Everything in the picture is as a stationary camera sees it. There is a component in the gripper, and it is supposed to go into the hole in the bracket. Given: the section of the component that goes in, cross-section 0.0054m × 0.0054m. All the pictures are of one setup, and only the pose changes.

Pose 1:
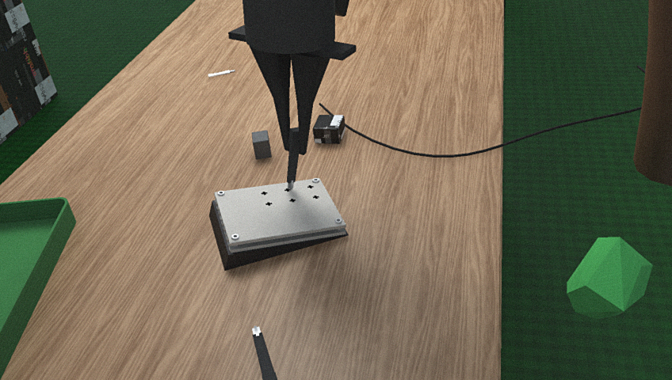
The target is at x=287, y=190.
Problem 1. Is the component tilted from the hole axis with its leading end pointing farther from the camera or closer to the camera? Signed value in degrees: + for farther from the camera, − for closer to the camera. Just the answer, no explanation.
+2
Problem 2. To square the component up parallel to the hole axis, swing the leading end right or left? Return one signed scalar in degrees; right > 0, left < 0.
+5
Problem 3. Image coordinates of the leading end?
x=290, y=188
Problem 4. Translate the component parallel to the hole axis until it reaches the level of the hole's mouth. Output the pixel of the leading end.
x=290, y=190

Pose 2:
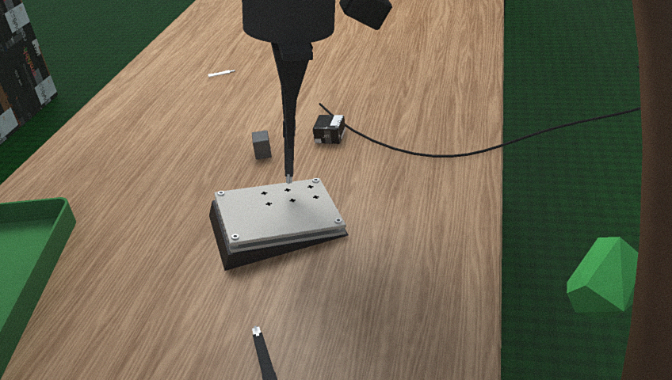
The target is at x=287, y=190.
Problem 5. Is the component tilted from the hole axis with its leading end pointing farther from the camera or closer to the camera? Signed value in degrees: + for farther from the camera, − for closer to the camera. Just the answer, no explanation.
0
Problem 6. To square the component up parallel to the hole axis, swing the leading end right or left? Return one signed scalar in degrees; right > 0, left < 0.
0
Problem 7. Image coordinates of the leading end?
x=289, y=182
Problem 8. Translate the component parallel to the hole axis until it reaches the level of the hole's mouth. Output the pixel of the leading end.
x=289, y=193

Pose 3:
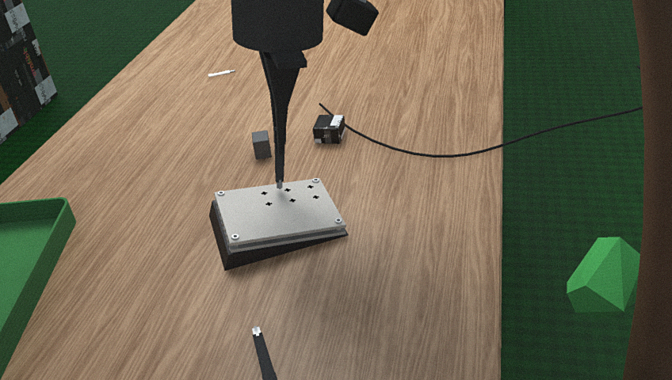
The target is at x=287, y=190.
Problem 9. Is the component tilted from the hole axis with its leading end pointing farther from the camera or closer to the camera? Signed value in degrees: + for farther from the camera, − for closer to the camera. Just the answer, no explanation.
+2
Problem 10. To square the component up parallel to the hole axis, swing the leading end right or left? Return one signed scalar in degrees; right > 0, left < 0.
+1
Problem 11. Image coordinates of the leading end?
x=279, y=187
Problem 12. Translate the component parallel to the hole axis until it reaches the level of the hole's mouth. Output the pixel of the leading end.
x=279, y=191

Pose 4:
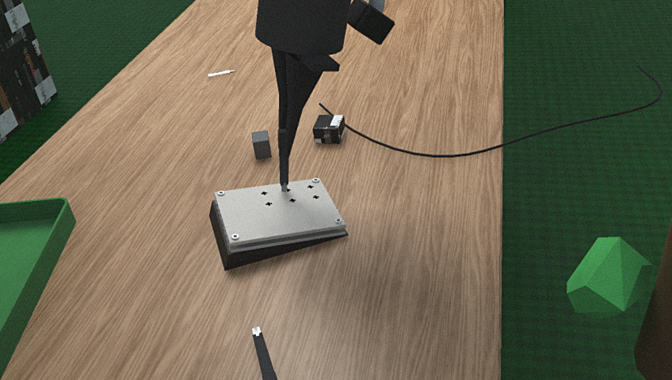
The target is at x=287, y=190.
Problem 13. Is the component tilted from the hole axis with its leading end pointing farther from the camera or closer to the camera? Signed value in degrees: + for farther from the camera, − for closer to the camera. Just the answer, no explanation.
0
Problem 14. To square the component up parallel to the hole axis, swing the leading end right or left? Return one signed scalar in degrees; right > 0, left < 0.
0
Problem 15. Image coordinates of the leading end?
x=284, y=190
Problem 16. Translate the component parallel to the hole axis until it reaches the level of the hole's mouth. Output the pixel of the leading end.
x=284, y=191

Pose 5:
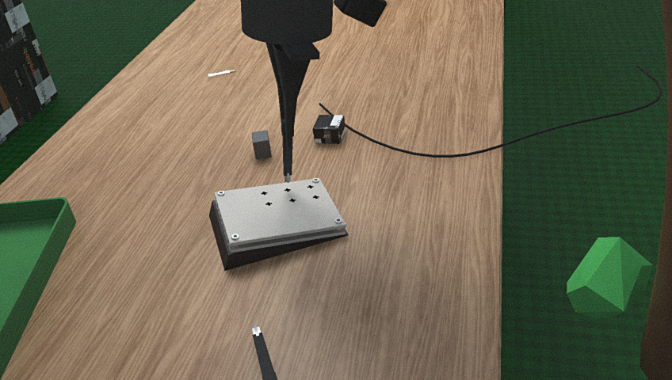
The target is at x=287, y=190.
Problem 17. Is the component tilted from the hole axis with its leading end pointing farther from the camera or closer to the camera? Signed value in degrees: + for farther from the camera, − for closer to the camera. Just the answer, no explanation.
0
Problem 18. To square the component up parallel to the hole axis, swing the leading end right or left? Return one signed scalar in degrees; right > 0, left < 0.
0
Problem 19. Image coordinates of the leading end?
x=287, y=181
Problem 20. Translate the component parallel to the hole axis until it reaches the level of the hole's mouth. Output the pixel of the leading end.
x=287, y=190

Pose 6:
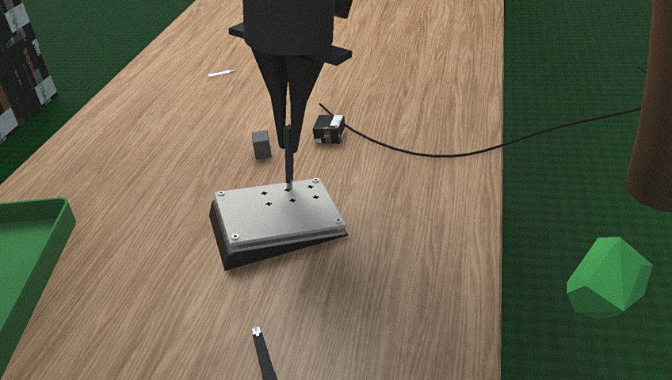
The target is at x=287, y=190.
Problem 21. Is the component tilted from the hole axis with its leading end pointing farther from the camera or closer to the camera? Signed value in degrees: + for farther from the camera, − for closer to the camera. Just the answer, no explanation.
-3
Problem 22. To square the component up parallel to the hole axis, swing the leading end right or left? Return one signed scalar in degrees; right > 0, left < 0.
-1
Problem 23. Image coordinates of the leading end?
x=289, y=188
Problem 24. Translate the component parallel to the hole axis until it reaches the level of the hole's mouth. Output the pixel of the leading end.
x=289, y=188

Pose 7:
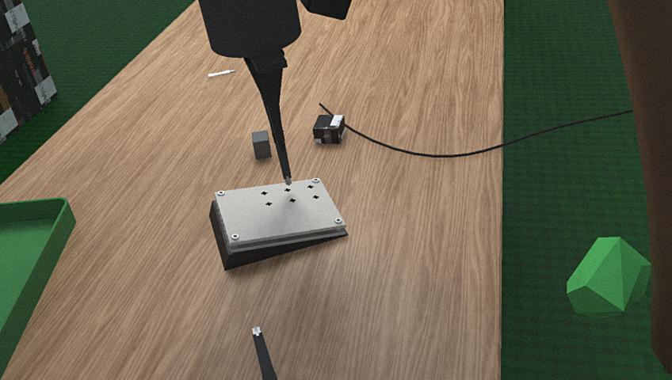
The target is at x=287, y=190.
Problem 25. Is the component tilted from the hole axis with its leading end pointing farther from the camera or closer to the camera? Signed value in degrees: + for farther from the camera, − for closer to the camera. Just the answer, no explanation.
+4
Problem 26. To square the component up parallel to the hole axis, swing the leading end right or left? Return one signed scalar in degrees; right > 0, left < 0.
-10
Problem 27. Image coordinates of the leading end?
x=288, y=183
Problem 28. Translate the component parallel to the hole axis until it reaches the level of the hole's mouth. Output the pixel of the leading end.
x=288, y=192

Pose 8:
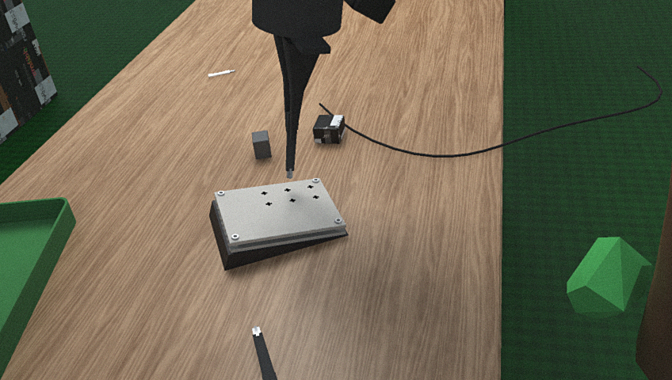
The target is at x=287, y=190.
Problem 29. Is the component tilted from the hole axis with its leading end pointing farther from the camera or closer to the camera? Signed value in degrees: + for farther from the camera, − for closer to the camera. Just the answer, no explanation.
-8
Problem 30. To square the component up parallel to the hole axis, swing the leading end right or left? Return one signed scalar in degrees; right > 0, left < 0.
+3
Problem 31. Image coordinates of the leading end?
x=289, y=177
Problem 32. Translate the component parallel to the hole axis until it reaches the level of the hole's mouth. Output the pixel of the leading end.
x=289, y=189
